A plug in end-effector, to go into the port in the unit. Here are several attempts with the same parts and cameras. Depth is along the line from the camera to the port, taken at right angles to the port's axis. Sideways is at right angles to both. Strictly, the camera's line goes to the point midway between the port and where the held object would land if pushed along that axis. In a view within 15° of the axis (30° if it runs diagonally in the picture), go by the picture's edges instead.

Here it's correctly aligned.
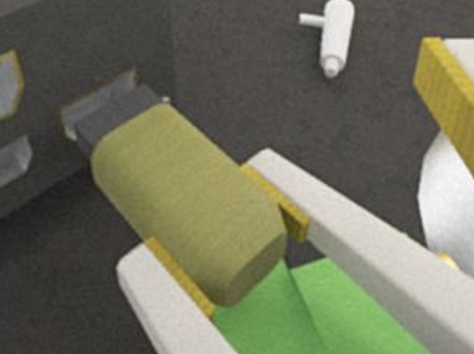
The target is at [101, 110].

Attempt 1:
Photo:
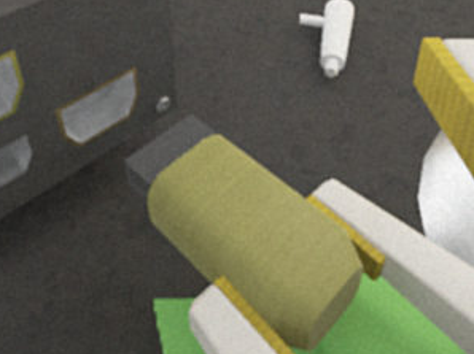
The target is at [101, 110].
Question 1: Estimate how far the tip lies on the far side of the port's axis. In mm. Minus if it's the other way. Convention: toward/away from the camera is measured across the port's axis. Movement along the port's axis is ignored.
5.3

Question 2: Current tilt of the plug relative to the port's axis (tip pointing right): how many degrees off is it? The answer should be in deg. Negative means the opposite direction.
-3

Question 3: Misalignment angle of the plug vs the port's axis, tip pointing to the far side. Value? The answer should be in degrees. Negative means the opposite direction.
2

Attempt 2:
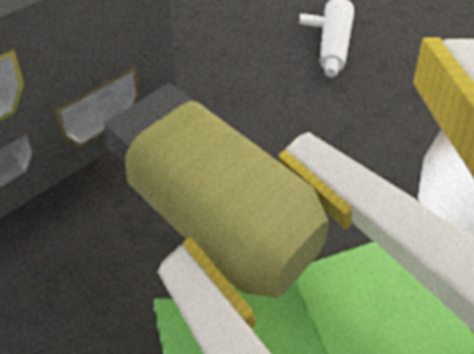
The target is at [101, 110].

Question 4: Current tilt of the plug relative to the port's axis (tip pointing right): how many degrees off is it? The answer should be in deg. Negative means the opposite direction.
-3

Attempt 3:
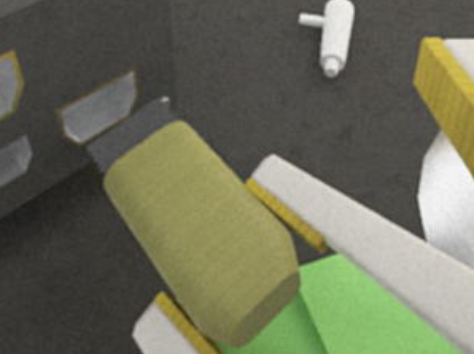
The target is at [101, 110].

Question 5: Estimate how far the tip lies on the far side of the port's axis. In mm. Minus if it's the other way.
1.7

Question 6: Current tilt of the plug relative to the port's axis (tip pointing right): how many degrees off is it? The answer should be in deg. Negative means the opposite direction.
4

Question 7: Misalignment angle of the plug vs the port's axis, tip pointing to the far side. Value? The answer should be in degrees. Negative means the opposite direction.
2

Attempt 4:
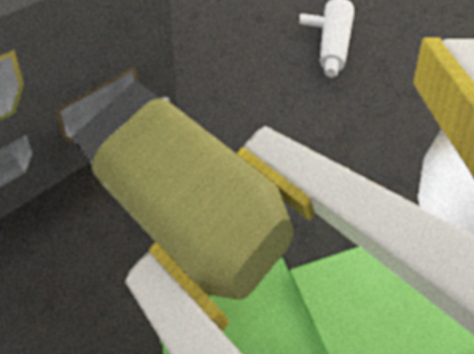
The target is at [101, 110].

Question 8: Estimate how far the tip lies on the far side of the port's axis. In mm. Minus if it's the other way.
0.1

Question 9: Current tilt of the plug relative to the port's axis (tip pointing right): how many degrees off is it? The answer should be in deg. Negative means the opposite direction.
-3

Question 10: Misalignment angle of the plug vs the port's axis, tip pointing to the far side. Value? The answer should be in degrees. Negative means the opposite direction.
3

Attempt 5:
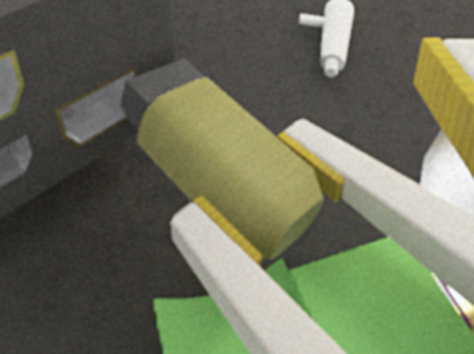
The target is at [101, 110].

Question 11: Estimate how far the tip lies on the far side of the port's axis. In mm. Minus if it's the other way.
4.6

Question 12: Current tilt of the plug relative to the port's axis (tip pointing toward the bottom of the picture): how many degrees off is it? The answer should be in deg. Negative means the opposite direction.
-2

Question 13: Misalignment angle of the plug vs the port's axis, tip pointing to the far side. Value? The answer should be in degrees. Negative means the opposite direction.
-8
